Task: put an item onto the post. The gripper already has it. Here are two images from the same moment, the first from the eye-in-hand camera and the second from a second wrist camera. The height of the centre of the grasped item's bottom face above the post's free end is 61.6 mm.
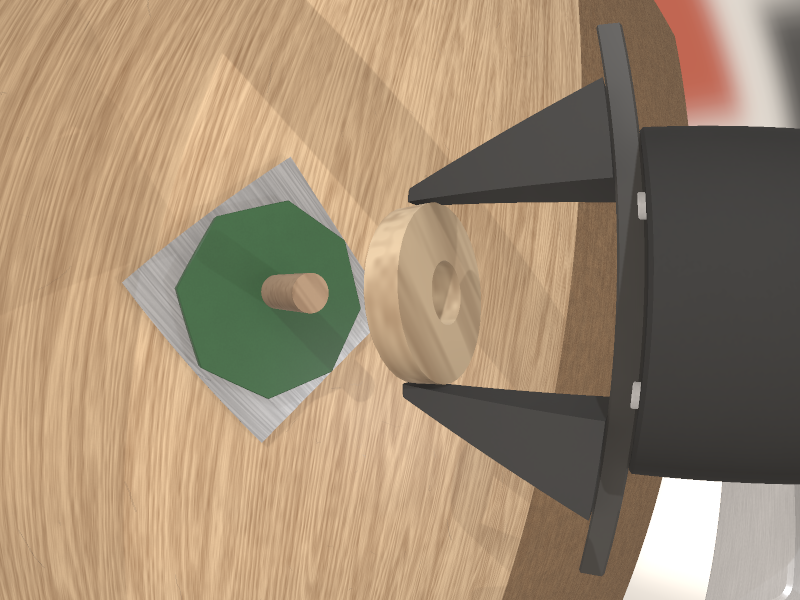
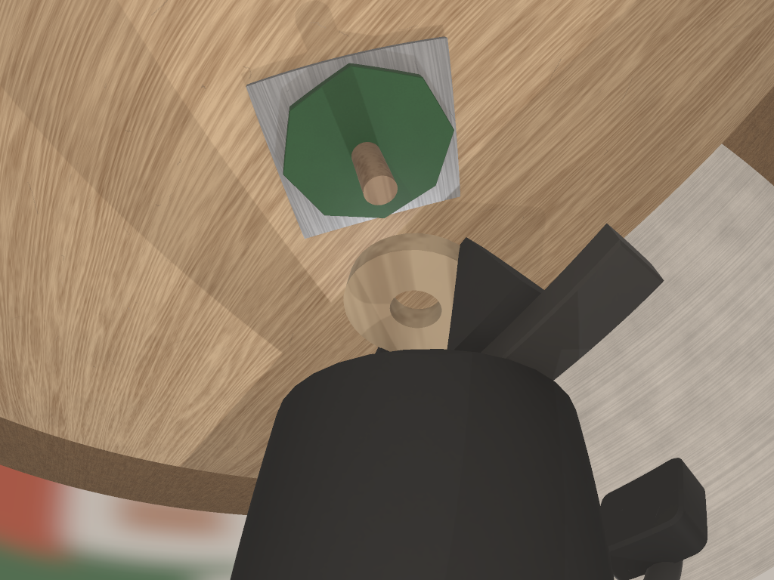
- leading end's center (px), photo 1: [416, 294]
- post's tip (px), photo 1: [310, 293]
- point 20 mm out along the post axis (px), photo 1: [336, 294]
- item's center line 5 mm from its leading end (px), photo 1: [433, 293]
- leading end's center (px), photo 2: [417, 291]
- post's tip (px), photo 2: [380, 190]
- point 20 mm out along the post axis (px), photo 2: [390, 216]
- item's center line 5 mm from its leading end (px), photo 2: [416, 301]
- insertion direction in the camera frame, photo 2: [-0.22, -0.71, 0.67]
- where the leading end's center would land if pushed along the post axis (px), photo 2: [378, 191]
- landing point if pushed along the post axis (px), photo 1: [311, 291]
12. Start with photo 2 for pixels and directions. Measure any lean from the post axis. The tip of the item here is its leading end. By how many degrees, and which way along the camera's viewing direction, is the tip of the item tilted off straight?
11° away from the camera
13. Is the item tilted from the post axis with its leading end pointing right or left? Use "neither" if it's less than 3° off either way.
right
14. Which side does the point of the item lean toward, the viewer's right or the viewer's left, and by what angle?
The viewer's right, 17°
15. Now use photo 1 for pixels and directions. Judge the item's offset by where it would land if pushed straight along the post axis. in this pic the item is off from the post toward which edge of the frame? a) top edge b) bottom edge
a
